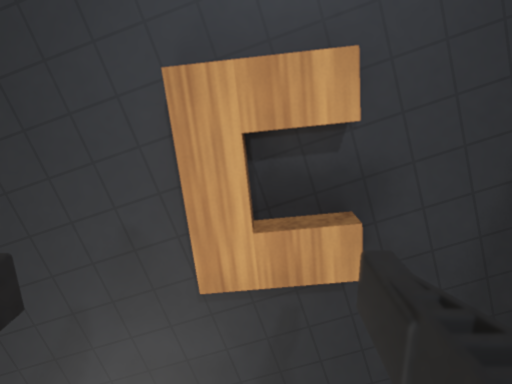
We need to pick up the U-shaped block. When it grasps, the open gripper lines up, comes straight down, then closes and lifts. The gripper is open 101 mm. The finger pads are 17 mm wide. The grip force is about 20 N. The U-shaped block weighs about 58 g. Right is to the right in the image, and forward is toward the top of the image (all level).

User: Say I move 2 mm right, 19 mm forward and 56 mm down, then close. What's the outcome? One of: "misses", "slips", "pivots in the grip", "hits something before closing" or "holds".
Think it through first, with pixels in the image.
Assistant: Open fingertips: (106, 179) and (329, 177)
Their height above the table: 10 mm
Way in: clear.
The fingers overlap it by 6 mm from their tips.
Width at the pads: 29 mm
Once gripped, the pads press on it head-on.
Weight: about 58 g
Center of mass: (258, 180), 20 mm horizontally from the middle of where it's gripped
The pads can hold that.
Answer: holds
